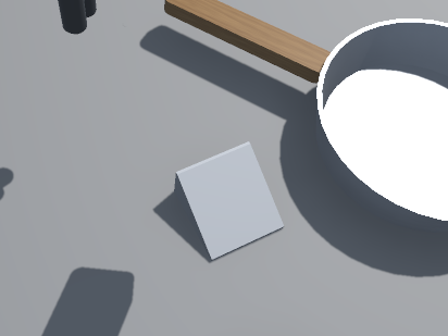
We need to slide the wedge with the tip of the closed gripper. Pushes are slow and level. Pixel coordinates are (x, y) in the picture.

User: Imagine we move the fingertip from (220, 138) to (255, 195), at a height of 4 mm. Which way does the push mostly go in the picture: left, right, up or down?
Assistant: down

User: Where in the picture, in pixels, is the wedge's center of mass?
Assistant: (224, 193)

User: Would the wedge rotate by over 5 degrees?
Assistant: Yes.
